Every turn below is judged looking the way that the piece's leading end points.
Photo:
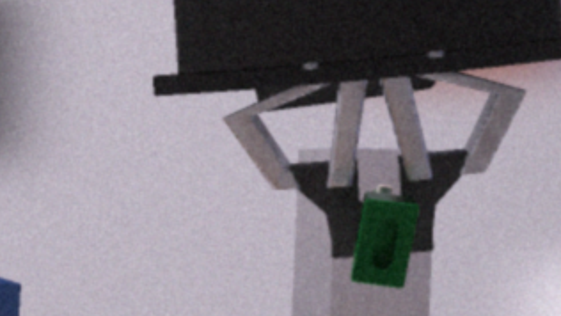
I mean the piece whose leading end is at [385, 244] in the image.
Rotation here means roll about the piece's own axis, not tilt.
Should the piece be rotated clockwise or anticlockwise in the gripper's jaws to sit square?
Clockwise

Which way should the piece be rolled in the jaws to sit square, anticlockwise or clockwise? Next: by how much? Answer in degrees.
Clockwise, 12°

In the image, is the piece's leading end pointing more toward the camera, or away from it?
Toward
